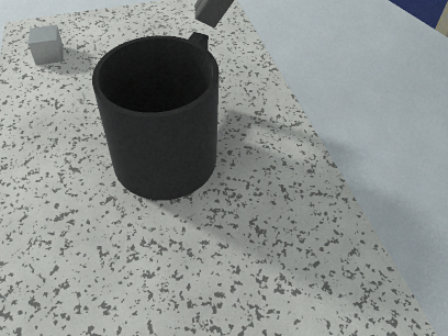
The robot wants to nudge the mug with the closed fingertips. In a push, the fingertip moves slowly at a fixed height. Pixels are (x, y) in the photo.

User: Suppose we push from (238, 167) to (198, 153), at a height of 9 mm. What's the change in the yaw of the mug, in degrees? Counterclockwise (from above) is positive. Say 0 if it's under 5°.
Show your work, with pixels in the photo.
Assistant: In the photo, it goes mostly left.
The center of mass is at (165, 118). Projected to the push's height, it's at (167, 142).
The push's line passes through the center of mass.
Pushing left, through the center of mass, slides it with almost no turn.
Answer: 0
